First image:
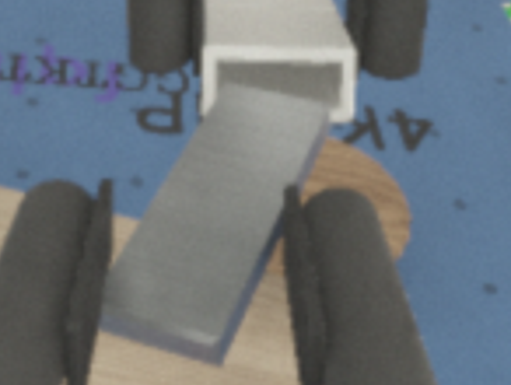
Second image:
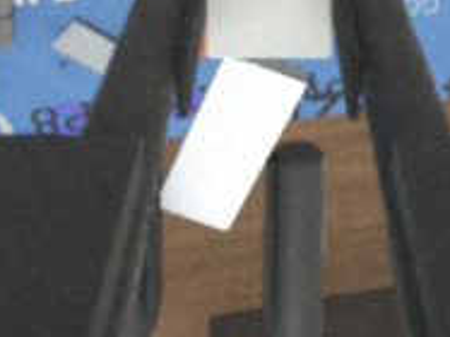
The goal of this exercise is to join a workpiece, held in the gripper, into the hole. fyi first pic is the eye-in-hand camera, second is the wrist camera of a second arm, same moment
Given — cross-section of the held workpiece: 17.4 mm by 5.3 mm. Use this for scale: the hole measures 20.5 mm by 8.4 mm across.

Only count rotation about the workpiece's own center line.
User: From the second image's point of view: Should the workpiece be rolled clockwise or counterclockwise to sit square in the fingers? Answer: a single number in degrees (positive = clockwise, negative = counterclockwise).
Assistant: -4
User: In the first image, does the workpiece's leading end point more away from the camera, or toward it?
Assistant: away
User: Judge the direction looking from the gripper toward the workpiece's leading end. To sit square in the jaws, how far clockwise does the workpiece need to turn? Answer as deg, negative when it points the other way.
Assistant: +4
